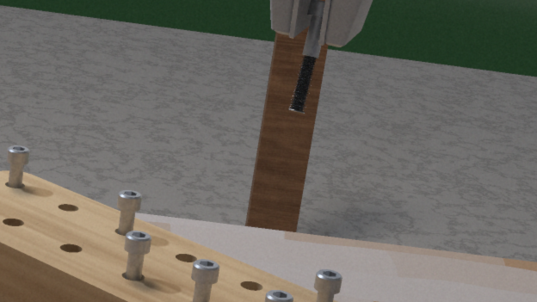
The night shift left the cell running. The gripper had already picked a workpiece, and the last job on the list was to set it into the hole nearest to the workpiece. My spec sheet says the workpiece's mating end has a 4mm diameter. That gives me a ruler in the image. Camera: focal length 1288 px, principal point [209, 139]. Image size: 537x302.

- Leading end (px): [296, 111]
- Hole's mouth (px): [251, 285]
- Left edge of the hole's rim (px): [240, 283]
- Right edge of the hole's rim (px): [262, 287]
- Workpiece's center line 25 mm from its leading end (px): [322, 8]
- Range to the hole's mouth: 31.7 cm
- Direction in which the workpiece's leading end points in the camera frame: [-0.24, 0.97, 0.07]
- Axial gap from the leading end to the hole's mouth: 0.0442 m
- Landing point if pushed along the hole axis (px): [267, 282]
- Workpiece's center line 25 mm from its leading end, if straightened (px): [313, 8]

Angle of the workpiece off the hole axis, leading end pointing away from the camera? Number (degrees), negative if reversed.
-13

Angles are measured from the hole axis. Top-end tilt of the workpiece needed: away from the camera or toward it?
The top end needs tilting 13° toward the camera.

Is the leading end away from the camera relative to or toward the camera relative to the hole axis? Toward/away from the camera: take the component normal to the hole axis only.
Away

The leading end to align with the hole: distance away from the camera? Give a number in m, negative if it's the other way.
-0.0037

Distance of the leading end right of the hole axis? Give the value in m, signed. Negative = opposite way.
0.0038

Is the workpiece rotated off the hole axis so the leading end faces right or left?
Left
